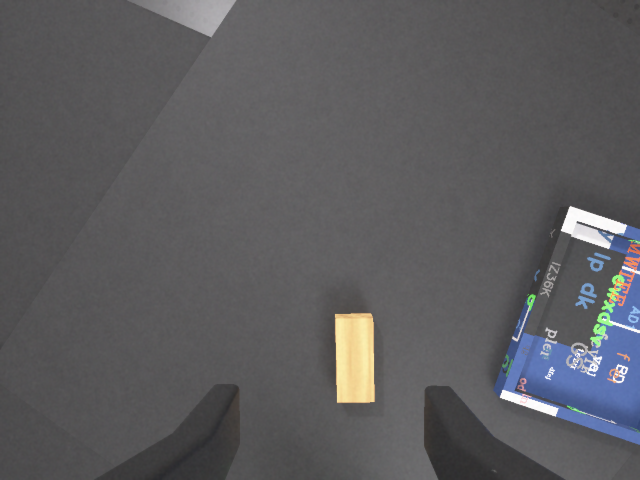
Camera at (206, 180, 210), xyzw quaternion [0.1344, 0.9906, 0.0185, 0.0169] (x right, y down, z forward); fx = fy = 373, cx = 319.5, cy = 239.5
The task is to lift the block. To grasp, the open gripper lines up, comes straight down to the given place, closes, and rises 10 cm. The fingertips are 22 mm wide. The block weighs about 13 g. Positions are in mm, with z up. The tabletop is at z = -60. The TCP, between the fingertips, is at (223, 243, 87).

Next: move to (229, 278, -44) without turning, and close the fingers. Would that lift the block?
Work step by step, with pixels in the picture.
Open fingertips: (291, 370) and (380, 370)
Their height above the table: 16 mm
Way in: clear.
Between the pads: nothing. They close 2 mm short of it.
Answer: No

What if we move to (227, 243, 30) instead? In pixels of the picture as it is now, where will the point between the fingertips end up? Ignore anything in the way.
(322, 359)

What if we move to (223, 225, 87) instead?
(317, 366)
